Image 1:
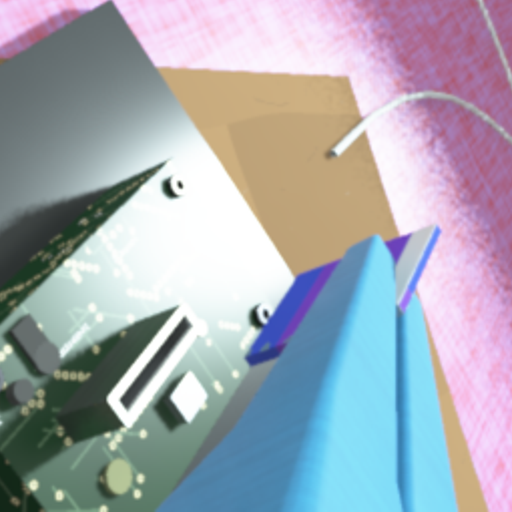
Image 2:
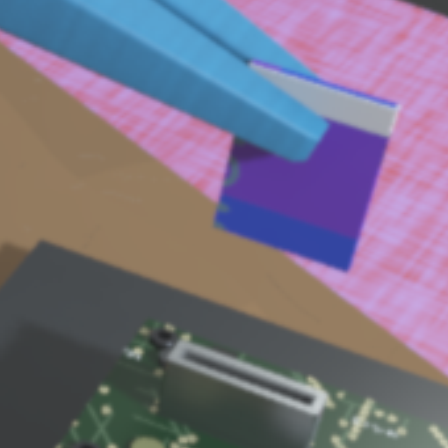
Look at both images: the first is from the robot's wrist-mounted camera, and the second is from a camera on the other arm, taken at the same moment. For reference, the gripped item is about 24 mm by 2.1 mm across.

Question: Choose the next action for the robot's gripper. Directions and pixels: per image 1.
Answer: It's lined up and straight, so guide it straight in.
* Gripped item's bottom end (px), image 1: (274, 318)
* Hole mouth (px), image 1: (158, 360)
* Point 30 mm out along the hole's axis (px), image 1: (279, 317)
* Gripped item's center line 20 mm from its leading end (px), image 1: (364, 286)
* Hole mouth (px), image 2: (247, 376)
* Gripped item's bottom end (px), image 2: (280, 247)
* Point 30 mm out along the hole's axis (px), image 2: (282, 243)
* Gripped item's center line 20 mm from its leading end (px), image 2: (307, 147)
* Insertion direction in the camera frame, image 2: [-0.08, 0.75, 0.66]
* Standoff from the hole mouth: 29 mm
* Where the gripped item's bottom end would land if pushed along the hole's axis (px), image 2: (247, 375)
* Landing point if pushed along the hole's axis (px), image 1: (157, 360)
